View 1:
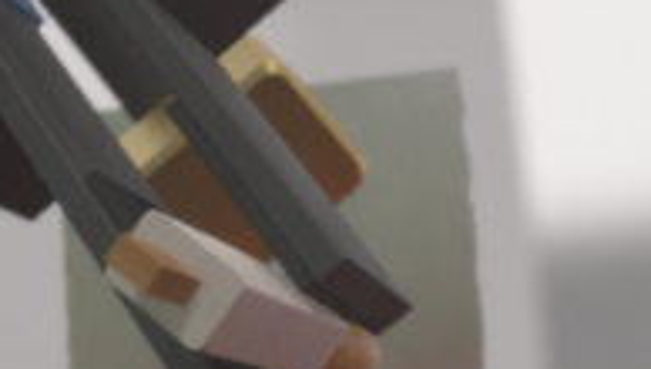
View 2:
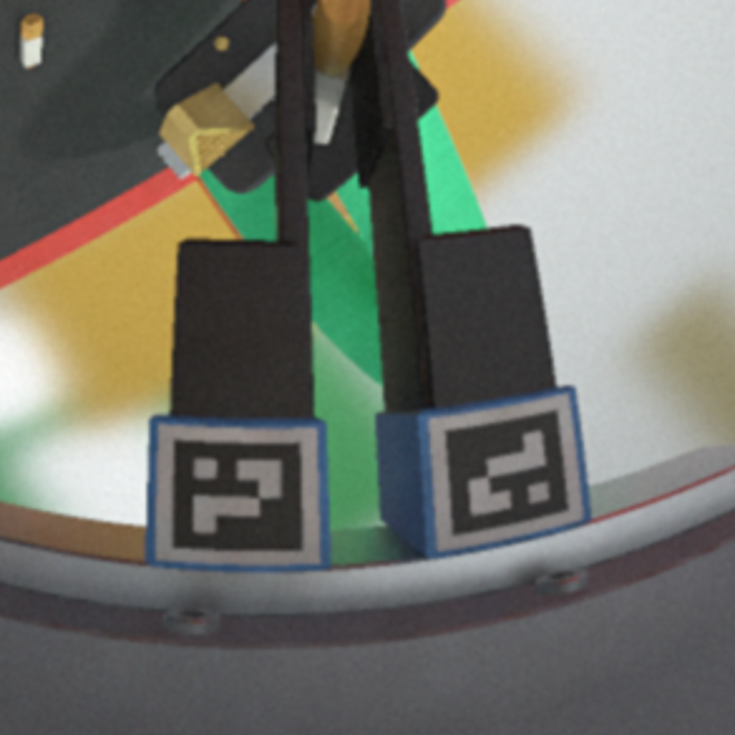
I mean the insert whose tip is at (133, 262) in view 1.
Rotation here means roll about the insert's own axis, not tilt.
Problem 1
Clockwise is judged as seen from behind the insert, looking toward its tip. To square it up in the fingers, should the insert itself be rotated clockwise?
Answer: no

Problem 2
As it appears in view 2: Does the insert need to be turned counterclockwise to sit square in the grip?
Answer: yes
